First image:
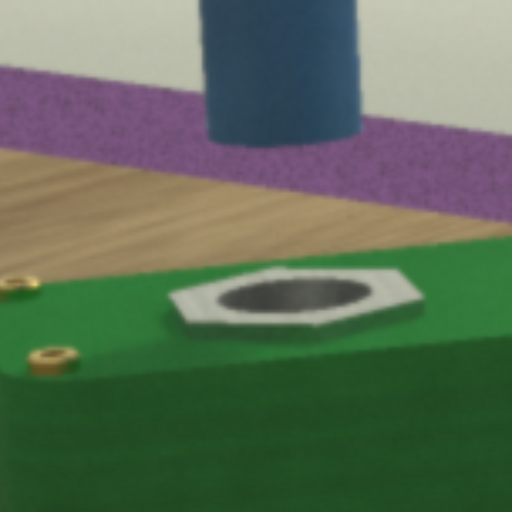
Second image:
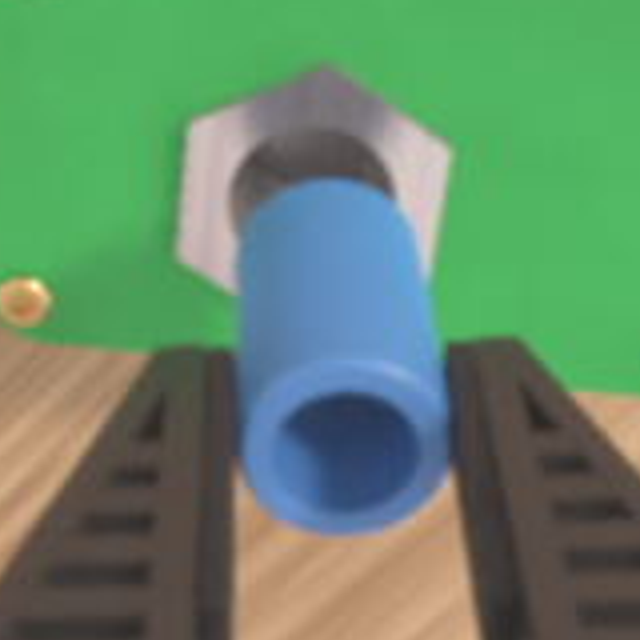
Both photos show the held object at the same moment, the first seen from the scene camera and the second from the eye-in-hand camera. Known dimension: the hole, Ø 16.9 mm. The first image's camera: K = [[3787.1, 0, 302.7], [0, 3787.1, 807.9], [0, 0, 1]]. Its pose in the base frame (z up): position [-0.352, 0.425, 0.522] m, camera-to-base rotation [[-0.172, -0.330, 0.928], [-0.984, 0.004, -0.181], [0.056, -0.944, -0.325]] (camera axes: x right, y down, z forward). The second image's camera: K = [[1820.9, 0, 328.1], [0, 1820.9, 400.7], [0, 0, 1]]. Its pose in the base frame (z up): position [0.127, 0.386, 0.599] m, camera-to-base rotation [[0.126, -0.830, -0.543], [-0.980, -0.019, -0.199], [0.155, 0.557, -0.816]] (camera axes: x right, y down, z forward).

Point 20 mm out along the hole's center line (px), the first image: (282, 109)
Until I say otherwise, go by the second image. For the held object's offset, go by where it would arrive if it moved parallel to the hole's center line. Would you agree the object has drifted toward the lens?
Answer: Yes
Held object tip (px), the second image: (327, 263)
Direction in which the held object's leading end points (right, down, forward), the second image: [-0.05, -0.55, 0.83]
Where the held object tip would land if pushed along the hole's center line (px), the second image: (321, 178)
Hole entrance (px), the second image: (311, 205)
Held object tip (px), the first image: (284, 133)
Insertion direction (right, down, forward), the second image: [-0.03, -0.55, 0.83]
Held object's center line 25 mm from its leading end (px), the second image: (342, 418)
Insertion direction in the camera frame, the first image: [0.06, 0.94, 0.35]
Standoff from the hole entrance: 17.0 mm
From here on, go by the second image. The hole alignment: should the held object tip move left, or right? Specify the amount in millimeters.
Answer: Left, 1.1 mm
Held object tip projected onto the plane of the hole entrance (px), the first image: (295, 289)
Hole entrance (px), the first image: (294, 295)
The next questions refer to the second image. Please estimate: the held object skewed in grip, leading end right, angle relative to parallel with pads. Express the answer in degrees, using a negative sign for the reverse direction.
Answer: -0.7
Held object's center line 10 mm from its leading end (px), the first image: (279, 38)
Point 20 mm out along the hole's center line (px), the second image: (317, 308)
